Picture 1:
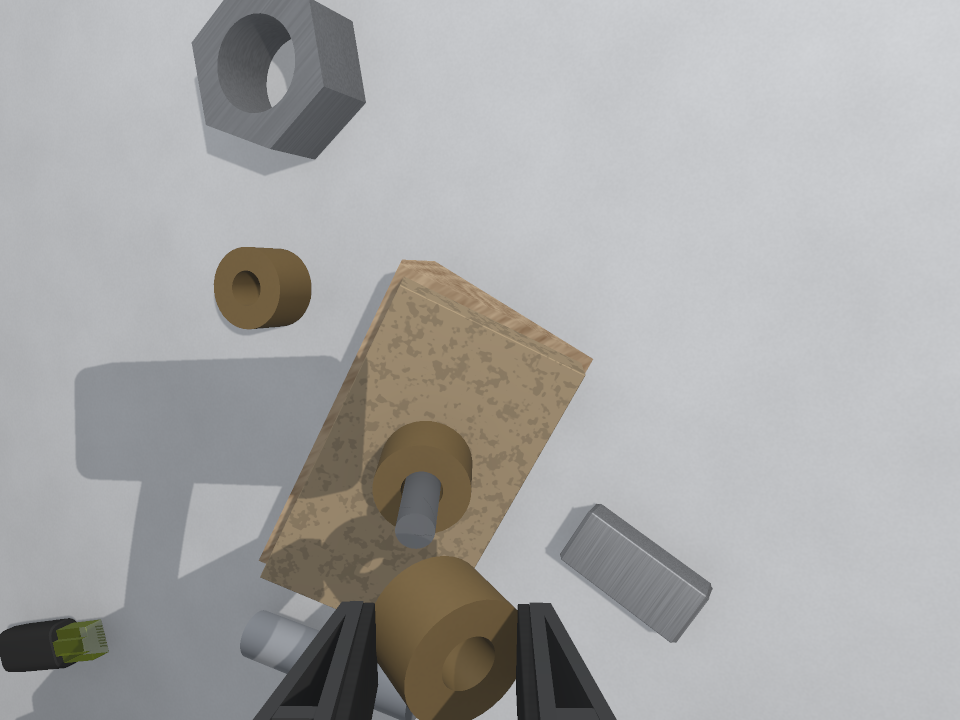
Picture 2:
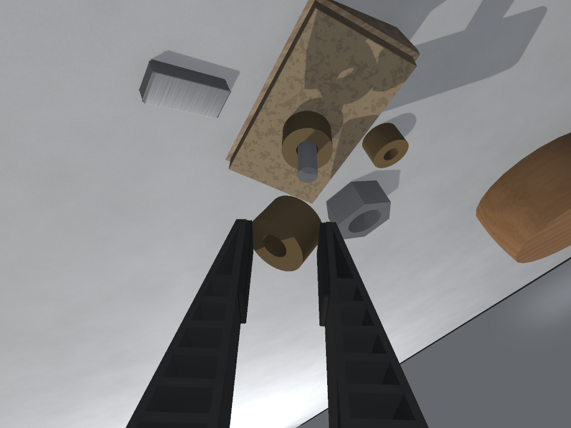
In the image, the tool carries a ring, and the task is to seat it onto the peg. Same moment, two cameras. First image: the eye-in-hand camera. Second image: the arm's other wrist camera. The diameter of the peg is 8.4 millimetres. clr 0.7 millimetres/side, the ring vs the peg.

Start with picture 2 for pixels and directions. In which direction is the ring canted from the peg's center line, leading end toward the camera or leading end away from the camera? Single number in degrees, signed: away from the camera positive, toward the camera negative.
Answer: 2
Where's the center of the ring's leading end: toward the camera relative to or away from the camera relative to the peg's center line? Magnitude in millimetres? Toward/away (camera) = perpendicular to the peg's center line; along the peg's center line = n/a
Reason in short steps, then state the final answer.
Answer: Picture 2: leading end at (296, 221), peg at (307, 175)
Picture 1: leading end at (427, 614), peg at (415, 531)
Let g be the gap along the axis, d the offset away from picture 2's camera, and s the offset to the right in picture 2
s ≈ -4.5 mm
In picture 2 it looks 16.8 mm out along the axis: 0.61 g + 0.79 d + 0.02 s = 16.8
In picture 1 it looks 13.8 mm out along the axis: 0.51 g - 0.84 d + 0.19 s = 13.8
Solving: g = 28.1 mm, d = -0.4 mm
=> 0.4 mm toward
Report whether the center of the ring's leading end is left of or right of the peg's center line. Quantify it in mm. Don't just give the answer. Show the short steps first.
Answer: Leading end at (296, 221), peg at (307, 175)
Gap along the axis ≈ 28.2 mm
Pushed straight on, it lands at (296, 174)
Its miss has a component of 10.9 px left
Scale that way ≈ 2.4 px/mm
Offset = 10.9 / 2.4 = 4.5 mm
=> 4.5 mm left
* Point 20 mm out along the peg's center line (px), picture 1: (405, 586)
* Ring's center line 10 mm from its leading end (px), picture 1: (454, 646)
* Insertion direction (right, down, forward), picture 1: [0.00, -0.32, 0.95]
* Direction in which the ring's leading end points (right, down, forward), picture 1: [-0.51, -0.28, 0.81]
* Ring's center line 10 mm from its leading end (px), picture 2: (282, 237)
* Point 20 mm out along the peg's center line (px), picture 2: (308, 207)
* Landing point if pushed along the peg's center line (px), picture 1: (436, 532)
